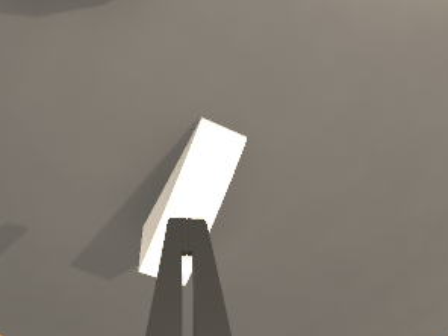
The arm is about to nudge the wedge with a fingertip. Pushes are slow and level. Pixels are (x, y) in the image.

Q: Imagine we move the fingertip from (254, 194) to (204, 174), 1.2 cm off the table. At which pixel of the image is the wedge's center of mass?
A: (183, 214)

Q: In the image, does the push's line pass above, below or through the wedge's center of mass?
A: Above it

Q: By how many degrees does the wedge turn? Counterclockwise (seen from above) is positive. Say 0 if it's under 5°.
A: 27
